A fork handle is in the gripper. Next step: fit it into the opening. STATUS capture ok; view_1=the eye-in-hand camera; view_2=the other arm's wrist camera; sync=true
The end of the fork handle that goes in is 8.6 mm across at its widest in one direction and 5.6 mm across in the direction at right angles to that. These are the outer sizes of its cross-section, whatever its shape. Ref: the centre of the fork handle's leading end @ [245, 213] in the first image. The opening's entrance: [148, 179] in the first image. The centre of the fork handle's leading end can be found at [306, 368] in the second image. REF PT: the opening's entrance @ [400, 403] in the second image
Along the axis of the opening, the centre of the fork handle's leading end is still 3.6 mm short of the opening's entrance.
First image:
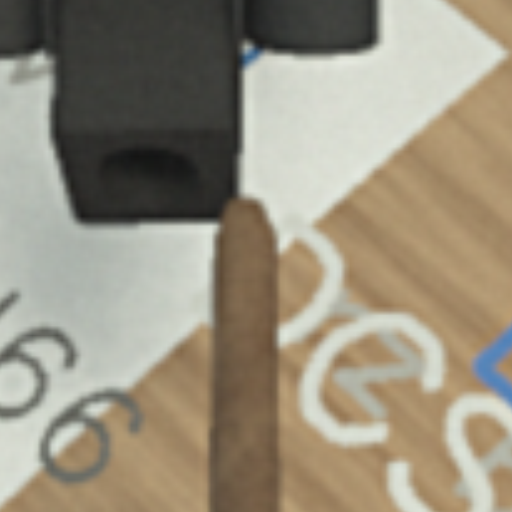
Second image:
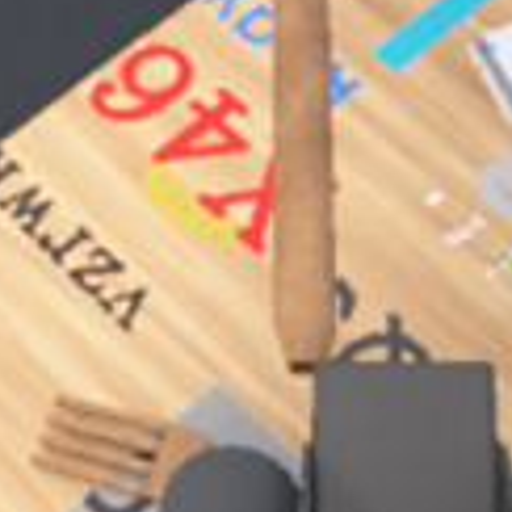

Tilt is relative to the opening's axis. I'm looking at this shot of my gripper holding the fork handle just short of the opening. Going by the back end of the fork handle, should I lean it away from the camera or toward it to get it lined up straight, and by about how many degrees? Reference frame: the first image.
Away from the camera, 9°
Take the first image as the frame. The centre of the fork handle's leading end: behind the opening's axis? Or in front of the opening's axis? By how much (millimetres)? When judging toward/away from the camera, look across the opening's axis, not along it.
in front, 1 mm
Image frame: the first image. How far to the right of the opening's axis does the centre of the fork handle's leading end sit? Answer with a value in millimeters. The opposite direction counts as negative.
9
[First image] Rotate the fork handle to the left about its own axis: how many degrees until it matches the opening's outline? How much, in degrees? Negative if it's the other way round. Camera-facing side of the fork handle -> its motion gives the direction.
4
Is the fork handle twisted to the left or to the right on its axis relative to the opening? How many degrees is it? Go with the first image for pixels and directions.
right, 4 degrees
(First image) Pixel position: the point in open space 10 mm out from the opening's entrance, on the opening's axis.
[144, 279]
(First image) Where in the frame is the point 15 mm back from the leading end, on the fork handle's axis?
[244, 355]
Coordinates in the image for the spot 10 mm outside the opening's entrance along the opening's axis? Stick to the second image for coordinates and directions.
[399, 307]
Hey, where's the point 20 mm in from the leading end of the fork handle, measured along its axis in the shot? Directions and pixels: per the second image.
[303, 170]
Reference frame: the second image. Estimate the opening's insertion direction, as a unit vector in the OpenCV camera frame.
[0.00, 0.87, -0.49]
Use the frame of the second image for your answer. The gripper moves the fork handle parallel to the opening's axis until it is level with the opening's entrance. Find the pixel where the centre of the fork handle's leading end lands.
[305, 403]
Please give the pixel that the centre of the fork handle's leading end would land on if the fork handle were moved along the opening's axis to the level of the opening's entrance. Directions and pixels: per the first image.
[245, 179]
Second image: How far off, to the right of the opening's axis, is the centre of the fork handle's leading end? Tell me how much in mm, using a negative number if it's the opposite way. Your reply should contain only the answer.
-9
